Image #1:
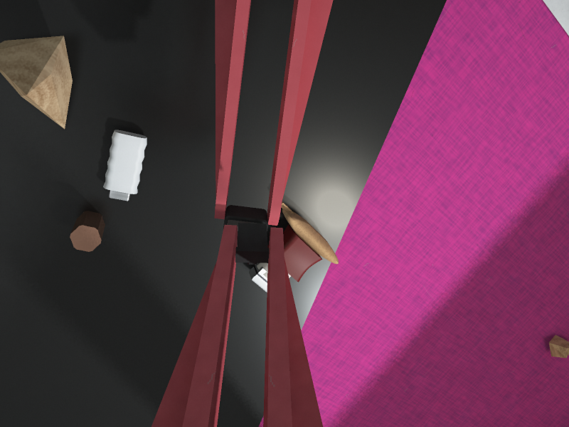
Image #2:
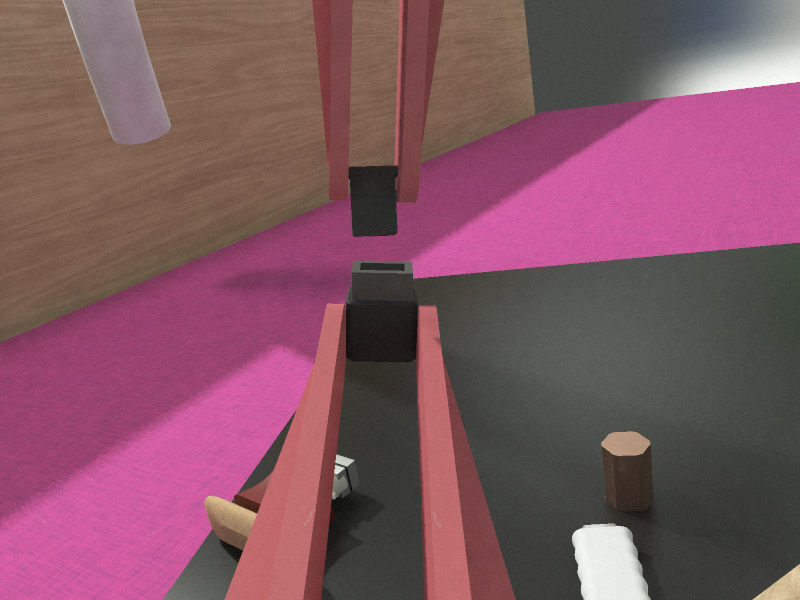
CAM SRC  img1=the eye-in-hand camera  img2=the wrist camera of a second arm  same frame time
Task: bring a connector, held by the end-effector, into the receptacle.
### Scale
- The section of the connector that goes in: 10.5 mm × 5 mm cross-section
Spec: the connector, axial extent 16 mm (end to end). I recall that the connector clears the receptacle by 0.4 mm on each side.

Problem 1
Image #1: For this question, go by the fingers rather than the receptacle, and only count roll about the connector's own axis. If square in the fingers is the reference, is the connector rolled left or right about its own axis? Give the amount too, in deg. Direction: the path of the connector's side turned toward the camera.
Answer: 1° right
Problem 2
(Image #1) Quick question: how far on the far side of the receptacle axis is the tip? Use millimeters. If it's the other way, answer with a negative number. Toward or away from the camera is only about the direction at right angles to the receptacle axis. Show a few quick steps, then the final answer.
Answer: Image #1: tip at [251, 227], receptacle at [244, 238]
Image #2: tip at [374, 235], receptacle at [382, 266]
Let g be the gap along the axis, d the offset away from image #1's camera, and s the offset to the right in image #1
s ≈ 2.7 mm
In image #1 it looks -4.2 mm out along the axis: 0.36 g + 0.93 d - 0.02 s = -4.2
In image #2 it looks 7.3 mm out along the axis: 0.95 g + 0.31 d - 0.03 s = 7.3
Solving: g = 10.6 mm, d = -8.5 mm
Answer: -8.5
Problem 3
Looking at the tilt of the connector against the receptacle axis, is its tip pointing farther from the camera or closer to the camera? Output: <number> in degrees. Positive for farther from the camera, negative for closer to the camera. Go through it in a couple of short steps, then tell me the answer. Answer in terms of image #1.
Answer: Tip at [251, 227]
10 mm back along its center line: [252, 245]
If it were straight, that would be at [251, 237]
The difference has a component of 9.2 px farther from the camera
At about 2.61 px/mm, that's 9.2 / 2.61 = 3.5 mm
Its tail end leans asin(3.5 / 10) = 20° that way, so its tip points closer to the camera
Answer: -20
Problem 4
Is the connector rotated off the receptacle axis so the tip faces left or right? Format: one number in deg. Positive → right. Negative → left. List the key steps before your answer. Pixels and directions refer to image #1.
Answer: Tip at [251, 227]
10 mm back along its center line: [252, 245]
If it were straight, that would be at [251, 237]
The difference has a component of 0.8 px right
At about 2.8 px/mm, that's 0.8 / 2.8 = 0.3 mm
Its tail end leans asin(0.3 / 10) = 2° that way, so its tip points left
Answer: -2
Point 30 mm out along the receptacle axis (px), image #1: [243, 270]
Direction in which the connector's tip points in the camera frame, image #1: [-0.07, -0.62, 0.78]
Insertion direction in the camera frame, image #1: [-0.06, -0.30, 0.95]
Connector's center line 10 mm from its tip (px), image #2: [372, 193]
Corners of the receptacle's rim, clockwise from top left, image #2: [360, 262], [404, 263], [405, 270], [359, 269]
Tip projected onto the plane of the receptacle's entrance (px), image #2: [374, 277]
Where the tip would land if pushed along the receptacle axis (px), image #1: [252, 219]
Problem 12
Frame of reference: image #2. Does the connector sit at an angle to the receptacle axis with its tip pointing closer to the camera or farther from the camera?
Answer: Closer
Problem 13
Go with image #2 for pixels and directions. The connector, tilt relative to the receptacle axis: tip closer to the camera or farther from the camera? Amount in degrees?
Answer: 20° closer
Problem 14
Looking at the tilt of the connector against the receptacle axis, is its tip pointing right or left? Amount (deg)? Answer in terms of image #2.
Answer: 3° right
